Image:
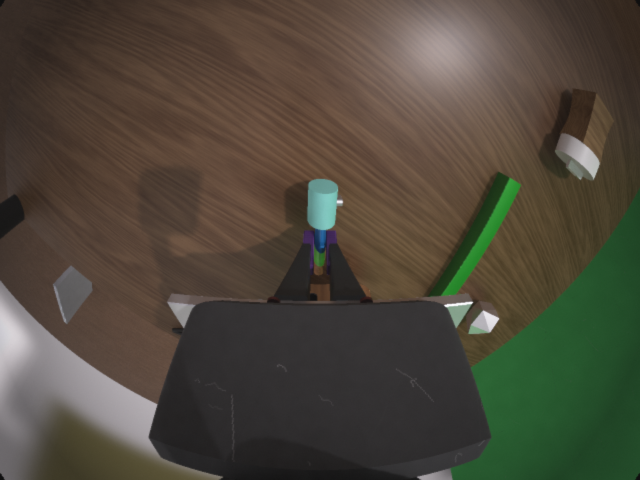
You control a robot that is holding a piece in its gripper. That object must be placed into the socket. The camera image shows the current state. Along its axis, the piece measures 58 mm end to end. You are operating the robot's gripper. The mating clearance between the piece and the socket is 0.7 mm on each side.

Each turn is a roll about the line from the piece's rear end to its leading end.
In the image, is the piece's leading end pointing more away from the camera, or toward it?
Away
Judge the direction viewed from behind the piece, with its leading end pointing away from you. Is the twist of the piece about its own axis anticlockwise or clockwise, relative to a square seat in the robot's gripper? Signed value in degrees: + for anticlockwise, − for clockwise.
+5
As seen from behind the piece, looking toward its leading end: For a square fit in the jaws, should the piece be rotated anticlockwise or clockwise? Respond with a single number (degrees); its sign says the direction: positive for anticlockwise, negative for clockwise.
-5
